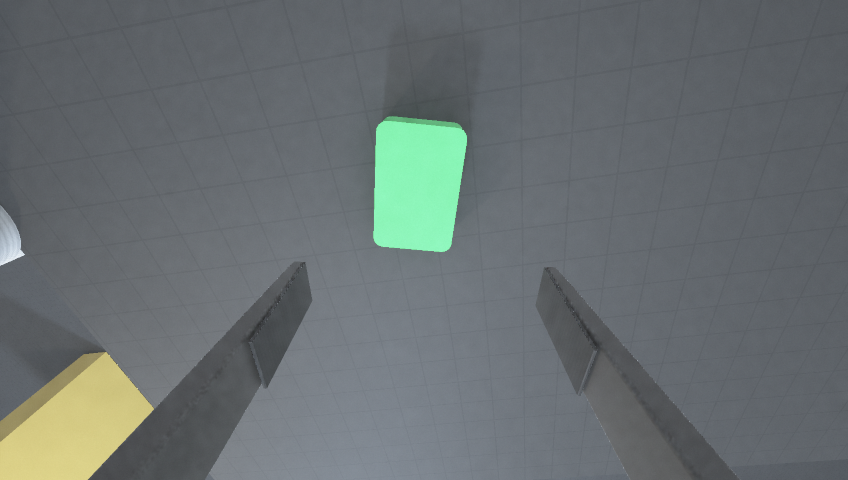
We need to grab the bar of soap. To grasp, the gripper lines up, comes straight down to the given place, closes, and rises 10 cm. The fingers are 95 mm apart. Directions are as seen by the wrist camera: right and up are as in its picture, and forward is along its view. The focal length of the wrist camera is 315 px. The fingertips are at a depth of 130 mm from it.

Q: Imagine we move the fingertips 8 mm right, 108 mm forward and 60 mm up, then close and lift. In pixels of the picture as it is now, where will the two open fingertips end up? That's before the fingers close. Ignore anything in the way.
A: [371, 183] and [497, 186]

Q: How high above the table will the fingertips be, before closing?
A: 12 mm

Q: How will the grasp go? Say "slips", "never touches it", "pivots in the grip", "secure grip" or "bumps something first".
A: secure grip

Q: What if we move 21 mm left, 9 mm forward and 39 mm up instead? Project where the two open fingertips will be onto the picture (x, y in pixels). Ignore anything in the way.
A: [270, 190] and [484, 194]

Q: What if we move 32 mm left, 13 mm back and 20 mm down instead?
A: [210, 339] and [466, 345]

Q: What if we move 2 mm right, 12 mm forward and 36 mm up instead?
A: [324, 199] and [534, 203]

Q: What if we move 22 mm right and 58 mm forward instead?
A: [380, 269] and [540, 272]
